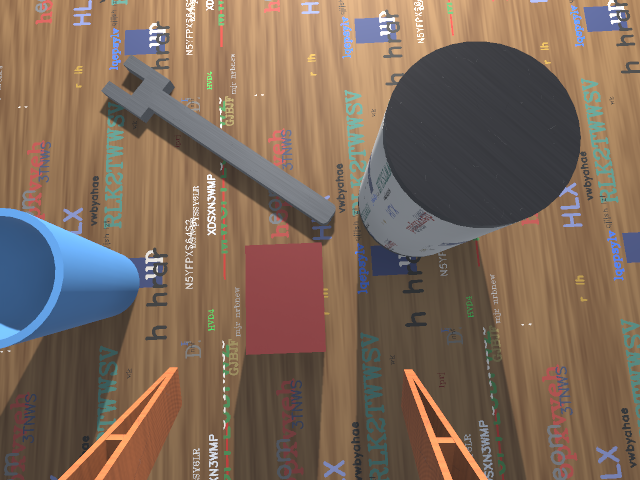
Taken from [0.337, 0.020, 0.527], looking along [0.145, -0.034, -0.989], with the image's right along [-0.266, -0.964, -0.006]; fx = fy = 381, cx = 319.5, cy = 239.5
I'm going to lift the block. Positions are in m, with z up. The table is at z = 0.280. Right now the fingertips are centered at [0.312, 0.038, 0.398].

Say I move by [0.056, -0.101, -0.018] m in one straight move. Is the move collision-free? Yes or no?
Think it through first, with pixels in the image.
Path of the gripper's tip: [291, 387] to [503, 165]
Height above the table: 0.118 m to 0.100 m
After 0.082 m, a finger hits the can at [547, 205].
Answer: No
